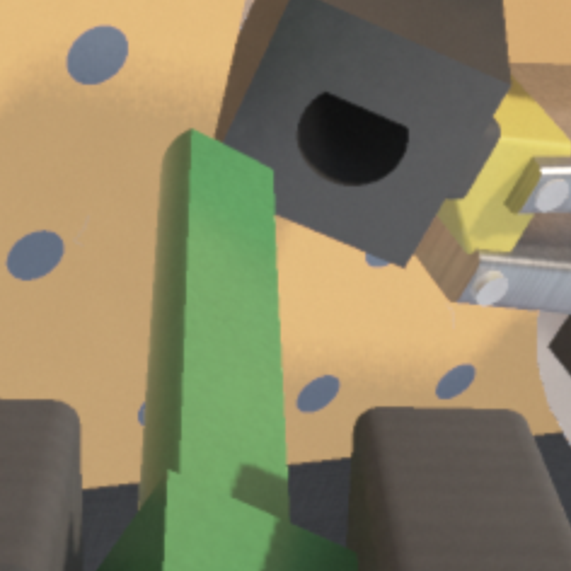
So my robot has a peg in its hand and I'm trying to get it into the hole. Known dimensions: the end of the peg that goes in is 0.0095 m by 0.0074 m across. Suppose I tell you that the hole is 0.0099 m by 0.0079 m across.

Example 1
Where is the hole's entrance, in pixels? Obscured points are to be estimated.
(352, 136)
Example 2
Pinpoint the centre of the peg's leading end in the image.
(216, 173)
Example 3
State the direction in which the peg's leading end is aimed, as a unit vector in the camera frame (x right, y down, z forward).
[0.00, -0.61, 0.79]
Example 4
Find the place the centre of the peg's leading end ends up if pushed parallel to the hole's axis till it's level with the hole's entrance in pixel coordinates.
(228, 121)
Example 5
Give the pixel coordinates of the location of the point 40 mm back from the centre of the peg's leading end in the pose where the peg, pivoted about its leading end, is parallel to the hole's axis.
(152, 469)
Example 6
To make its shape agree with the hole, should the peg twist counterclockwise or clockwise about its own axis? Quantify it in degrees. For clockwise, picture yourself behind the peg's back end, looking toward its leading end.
Counterclockwise, 7 degrees
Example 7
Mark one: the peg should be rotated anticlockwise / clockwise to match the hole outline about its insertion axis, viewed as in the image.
anticlockwise
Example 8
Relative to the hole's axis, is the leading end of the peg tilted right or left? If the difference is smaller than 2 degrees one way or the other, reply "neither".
Left
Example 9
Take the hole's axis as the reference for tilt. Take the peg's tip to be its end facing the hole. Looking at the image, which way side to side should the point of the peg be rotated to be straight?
Right
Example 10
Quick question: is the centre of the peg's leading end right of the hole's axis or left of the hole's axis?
Left
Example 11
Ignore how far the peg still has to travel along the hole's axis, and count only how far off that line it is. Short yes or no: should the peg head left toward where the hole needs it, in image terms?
No
